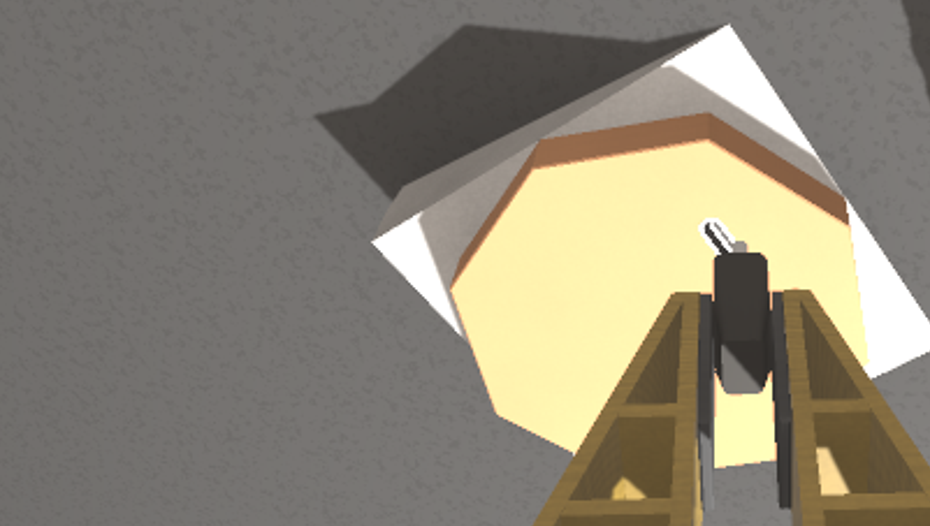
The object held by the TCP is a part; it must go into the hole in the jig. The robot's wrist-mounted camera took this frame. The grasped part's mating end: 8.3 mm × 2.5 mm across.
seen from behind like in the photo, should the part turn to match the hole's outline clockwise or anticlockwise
anticlockwise
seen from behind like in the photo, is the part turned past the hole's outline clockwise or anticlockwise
clockwise
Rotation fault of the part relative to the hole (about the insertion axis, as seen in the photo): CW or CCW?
CW
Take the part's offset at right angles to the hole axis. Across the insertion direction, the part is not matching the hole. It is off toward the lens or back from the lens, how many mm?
Toward the lens, 10 mm.
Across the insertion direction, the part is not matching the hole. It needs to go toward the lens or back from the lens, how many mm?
Back from the lens, 10 mm.
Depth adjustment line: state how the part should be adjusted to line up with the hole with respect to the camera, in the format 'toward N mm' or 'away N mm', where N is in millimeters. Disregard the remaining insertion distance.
away 10 mm
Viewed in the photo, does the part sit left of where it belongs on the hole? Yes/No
No
